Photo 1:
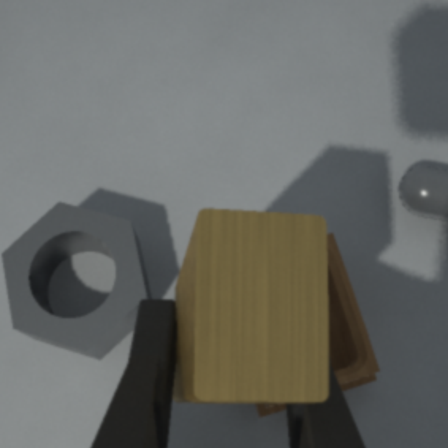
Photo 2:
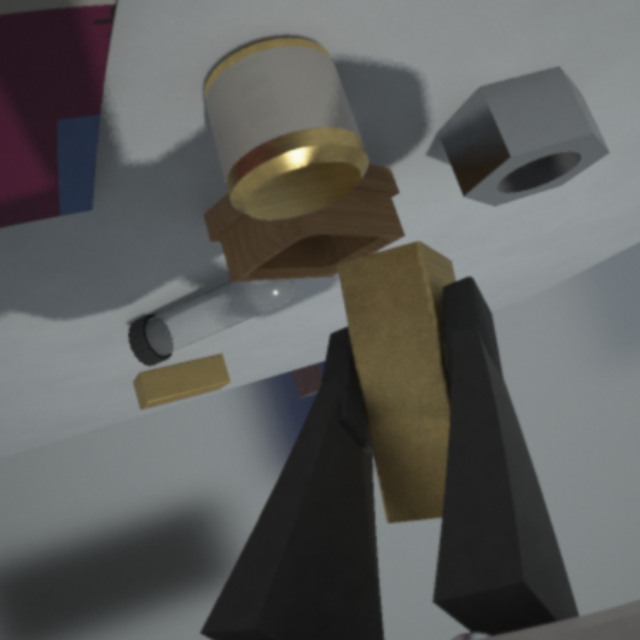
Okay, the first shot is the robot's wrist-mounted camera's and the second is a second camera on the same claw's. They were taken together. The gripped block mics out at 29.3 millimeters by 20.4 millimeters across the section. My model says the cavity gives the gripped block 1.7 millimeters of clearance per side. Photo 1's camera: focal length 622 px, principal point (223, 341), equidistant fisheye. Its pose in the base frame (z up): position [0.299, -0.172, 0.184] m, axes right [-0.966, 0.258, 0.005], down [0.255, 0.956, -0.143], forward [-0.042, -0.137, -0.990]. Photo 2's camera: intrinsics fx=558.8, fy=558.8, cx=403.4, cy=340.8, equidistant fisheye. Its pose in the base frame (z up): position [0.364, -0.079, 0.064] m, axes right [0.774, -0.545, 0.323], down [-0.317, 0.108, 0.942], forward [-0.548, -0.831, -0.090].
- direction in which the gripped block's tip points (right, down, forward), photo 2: [-0.19, -0.98, 0.09]

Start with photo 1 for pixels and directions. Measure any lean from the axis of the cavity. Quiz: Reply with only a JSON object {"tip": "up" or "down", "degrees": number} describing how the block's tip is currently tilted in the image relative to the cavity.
{"tip": "up", "degrees": 2.3}
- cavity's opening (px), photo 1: (302, 316)

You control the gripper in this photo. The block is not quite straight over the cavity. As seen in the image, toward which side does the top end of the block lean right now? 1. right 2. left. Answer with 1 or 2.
1

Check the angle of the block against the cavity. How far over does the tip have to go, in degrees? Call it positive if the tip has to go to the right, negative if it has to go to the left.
+7.4°
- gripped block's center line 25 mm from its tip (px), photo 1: (230, 331)

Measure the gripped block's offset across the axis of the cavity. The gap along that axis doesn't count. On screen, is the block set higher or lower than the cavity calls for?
lower
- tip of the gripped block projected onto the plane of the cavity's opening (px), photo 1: (215, 349)
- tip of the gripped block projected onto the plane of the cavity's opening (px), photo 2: (382, 217)
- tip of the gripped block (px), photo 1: (215, 343)
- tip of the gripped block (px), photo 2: (398, 262)
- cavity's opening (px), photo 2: (321, 257)
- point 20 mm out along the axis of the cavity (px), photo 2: (343, 325)

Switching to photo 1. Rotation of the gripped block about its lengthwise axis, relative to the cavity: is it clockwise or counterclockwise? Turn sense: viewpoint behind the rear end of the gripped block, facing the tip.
clockwise
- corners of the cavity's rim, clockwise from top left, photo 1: (241, 272), (324, 248), (363, 362), (278, 388)
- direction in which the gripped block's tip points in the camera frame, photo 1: [-0.13, 0.10, 0.99]
